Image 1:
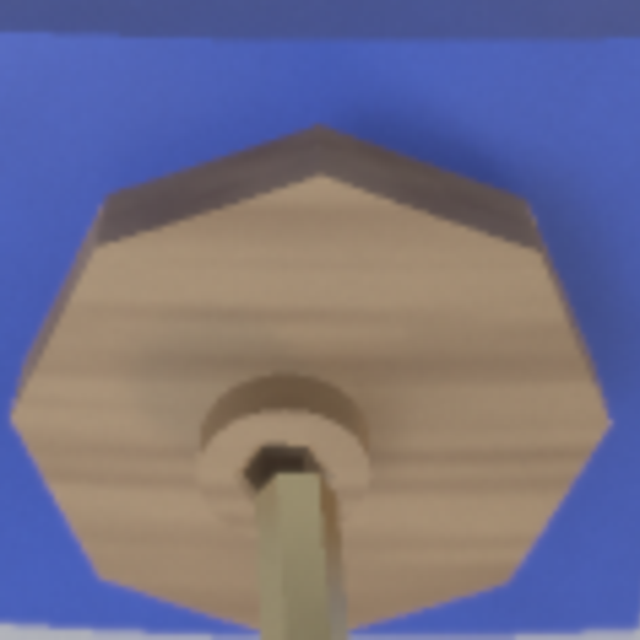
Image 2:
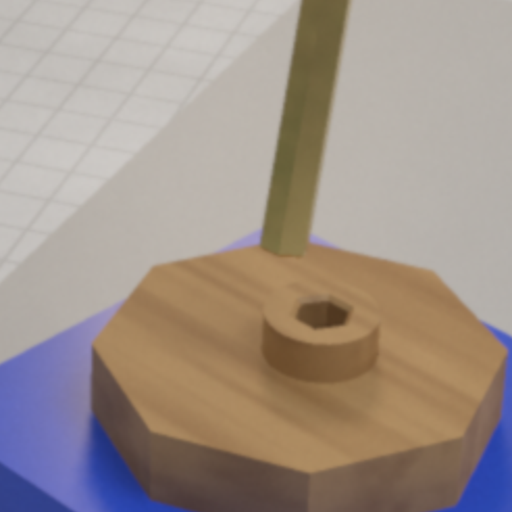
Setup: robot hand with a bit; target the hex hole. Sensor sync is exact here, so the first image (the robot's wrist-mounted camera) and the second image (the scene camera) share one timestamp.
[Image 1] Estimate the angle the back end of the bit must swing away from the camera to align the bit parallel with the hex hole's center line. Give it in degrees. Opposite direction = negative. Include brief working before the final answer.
If it were straight, the bit would be seen about 37° from end-on
It's seen about 51° from end-on
Its back end leans 51 - 37 = 14° away from the camera, so its tip points towards the camera
Answer: -14
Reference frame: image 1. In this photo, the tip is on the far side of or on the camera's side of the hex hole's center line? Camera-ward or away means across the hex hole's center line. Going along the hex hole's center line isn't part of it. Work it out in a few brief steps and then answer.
Image 1: tip at (296, 491), hex hole at (283, 477)
Image 2: tip at (283, 250), hex hole at (322, 311)
Let g be the gap along the axis, d the offset away from image 1's camera, and s the offset to the right in image 1
s ≈ 1.1 mm
In image 1 it looks 1.3 mm out along the axis: 0.59 g + 0.81 d = 1.3
In image 2 it looks 7.6 mm out along the axis: 0.84 g + 0.42 d + 0.34 s = 7.6
Solving: g = 12.3 mm, d = -7.3 mm
Answer: camera's side
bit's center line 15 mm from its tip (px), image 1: (304, 627)
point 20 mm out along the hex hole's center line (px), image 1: (281, 609)
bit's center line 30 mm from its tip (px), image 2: (321, 29)
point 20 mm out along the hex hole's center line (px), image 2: (329, 182)
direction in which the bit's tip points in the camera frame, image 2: [-0.14, 0.95, 0.28]
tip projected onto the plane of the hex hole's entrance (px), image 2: (279, 329)
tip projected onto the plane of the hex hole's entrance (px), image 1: (296, 414)
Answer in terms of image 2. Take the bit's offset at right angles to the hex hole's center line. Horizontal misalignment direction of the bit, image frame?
left
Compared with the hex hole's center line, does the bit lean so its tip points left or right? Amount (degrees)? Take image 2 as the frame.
left, 7 deg
